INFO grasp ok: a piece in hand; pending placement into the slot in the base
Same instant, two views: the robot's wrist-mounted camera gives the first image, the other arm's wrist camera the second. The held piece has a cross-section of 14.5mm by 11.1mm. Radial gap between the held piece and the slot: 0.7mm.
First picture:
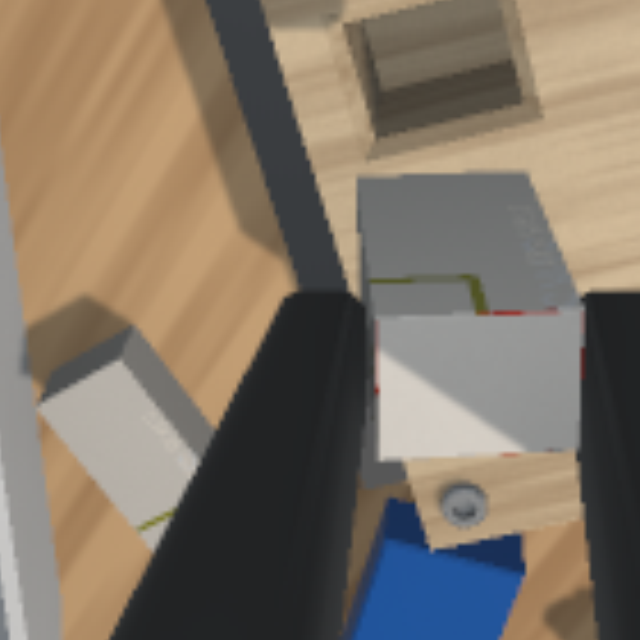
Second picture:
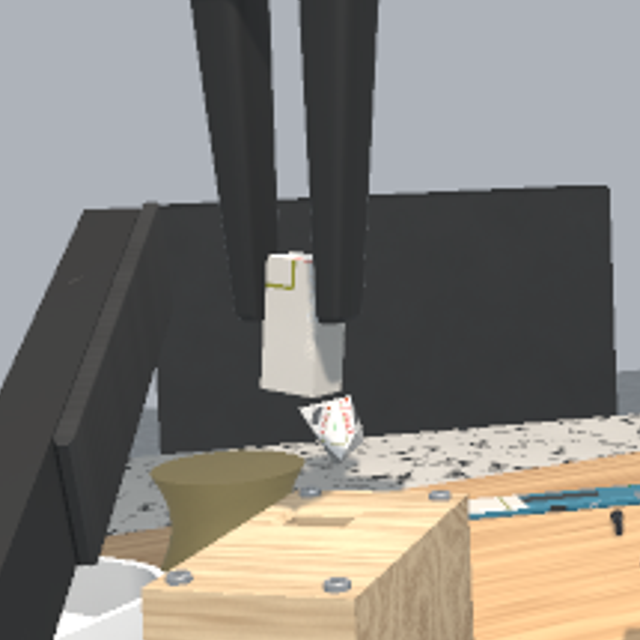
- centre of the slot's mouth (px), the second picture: (316, 516)
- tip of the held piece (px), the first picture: (441, 234)
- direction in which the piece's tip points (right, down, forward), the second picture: [-0.06, 0.99, 0.08]
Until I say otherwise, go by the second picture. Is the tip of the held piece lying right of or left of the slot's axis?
left
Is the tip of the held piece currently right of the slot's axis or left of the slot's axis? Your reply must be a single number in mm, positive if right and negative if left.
-2.3
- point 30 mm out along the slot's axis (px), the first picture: (427, 171)
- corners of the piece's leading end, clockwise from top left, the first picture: (355, 175), (526, 169), (524, 290), (359, 297)
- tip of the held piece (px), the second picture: (301, 389)
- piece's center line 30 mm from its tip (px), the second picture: (308, 258)
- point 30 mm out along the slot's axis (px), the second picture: (311, 388)
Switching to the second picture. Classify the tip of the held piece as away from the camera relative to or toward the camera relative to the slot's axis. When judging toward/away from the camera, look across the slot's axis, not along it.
toward
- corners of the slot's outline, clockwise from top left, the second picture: (274, 522), (295, 508), (358, 510), (339, 525)
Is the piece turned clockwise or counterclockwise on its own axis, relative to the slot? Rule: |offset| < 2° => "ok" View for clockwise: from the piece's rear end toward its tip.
clockwise
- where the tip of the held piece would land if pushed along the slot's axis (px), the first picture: (446, 120)
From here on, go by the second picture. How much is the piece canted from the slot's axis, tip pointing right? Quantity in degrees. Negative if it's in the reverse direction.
-6
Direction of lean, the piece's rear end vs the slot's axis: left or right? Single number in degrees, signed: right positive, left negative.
6
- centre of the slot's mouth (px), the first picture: (433, 68)
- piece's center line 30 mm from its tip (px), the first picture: (479, 384)
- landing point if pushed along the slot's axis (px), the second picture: (307, 523)
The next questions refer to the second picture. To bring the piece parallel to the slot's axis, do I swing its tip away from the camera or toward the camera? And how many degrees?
toward, 2°
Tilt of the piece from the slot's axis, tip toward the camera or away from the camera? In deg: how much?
away, 2°
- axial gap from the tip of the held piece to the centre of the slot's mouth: 30.7 mm
